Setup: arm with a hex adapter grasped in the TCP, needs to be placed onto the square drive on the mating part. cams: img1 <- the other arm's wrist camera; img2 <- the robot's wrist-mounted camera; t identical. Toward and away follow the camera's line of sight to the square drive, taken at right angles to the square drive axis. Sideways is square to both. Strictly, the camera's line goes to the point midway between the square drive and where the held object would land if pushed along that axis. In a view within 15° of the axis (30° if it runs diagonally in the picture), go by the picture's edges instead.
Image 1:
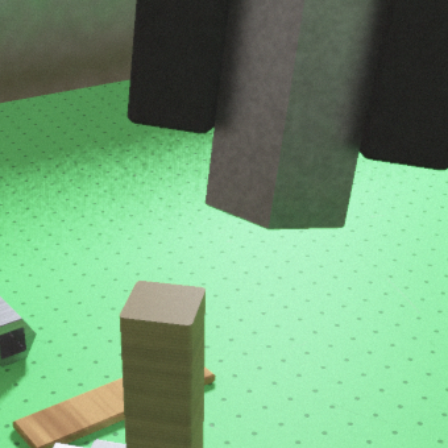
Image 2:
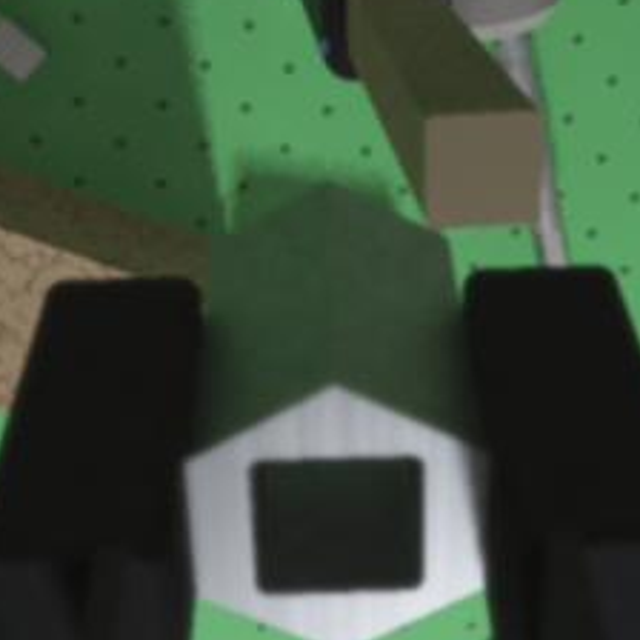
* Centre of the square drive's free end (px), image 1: (163, 302)
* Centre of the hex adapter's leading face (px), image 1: (278, 204)
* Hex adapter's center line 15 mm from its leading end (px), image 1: (298, 81)
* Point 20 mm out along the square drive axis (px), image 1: (160, 157)
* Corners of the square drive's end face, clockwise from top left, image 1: (137, 280), (206, 287), (191, 325), (118, 317)
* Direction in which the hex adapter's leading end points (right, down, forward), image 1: [-0.09, 0.88, 0.46]
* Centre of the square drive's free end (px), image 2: (484, 170)
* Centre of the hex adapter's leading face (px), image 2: (332, 298)
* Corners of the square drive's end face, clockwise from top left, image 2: (425, 116), (544, 110), (541, 223), (425, 230)
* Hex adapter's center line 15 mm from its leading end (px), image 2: (335, 417)
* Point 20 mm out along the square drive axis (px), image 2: (540, 261)
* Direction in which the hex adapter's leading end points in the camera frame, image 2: [-0.02, -0.50, 0.87]
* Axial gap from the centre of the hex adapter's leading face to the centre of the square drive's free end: 13 mm
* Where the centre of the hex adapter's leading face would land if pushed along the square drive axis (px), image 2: (317, 236)
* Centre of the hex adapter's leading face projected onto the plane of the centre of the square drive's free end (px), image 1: (272, 295)
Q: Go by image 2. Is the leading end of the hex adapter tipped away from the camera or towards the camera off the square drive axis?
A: Towards
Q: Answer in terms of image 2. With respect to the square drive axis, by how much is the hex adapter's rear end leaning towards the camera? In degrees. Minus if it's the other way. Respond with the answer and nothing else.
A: -5
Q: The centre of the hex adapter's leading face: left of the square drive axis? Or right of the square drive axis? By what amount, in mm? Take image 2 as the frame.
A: 14 mm left
